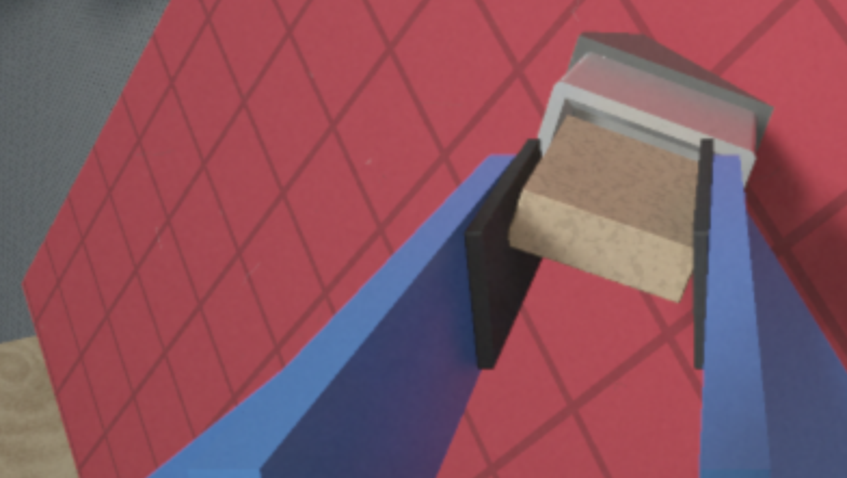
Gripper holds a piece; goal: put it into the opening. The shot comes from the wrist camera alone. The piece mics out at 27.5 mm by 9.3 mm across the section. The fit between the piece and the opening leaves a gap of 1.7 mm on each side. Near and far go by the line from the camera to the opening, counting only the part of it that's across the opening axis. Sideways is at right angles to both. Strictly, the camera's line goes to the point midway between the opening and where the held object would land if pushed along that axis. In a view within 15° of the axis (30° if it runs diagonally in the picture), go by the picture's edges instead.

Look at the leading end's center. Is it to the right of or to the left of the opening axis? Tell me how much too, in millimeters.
left, 2.1 mm
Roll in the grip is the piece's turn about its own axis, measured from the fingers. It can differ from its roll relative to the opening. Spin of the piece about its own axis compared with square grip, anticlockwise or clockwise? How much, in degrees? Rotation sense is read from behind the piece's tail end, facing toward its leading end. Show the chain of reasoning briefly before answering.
Across its leading end, its midline runs from (560, 136) to (697, 185)
Square in the fingers, that would run from (556, 161) to (702, 161)
So it's rolled about 21° clockwise
Final answer: clockwise, 21°
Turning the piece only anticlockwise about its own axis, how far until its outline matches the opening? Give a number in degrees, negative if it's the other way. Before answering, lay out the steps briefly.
Across its leading end, its midline runs from (560, 136) to (697, 185)
Matched to the opening, that would run from (559, 137) to (698, 184)
So it's rolled about 1° clockwise
Final answer: 1
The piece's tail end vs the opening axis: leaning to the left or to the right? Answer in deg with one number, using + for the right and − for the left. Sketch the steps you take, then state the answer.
Leading end at (629, 161)
30 mm back along its center line: (608, 231)
If it were straight, that would be at (597, 228)
The difference has a component of 11.4 px to the right
At about 6.51 px/mm, that's 11.4 / 6.51 = 1.8 mm
Its tail end leans asin(1.8 / 30) = 3° that way, so its leading end points to the left
Final answer: 3
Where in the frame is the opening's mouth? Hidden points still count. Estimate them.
(638, 168)
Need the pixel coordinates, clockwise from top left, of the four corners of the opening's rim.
(572, 110), (726, 166), (703, 224), (552, 169)
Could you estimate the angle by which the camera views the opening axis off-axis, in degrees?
22°
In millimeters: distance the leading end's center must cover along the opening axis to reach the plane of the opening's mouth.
1.3 mm
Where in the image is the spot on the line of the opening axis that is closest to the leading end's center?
(637, 170)
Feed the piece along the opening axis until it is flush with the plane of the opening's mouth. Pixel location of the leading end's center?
(630, 158)
